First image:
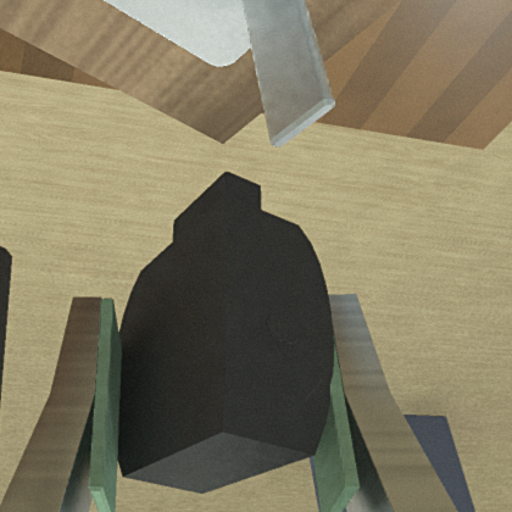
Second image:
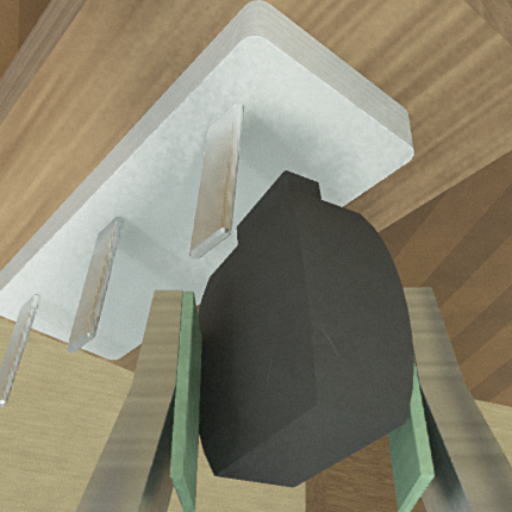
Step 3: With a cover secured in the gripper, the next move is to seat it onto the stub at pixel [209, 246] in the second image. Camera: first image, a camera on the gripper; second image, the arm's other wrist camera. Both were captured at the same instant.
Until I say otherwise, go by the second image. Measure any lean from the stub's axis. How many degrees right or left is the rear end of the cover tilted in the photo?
7° right.
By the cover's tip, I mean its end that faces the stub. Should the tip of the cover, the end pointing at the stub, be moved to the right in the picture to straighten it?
Yes
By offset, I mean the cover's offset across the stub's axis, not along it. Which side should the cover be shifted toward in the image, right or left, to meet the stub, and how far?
Left, 13.7 mm
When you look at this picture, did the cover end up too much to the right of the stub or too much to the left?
right
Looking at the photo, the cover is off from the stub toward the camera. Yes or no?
Yes
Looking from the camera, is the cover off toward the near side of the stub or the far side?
Near side
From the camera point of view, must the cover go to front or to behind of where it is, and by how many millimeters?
To behind, 19.1 mm
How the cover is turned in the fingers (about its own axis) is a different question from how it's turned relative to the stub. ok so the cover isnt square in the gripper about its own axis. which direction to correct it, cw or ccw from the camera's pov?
ccw
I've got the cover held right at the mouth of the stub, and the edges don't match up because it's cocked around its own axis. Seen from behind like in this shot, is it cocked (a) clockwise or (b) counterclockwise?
b
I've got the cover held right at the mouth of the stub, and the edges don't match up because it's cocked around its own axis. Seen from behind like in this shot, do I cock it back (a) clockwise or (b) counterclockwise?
a
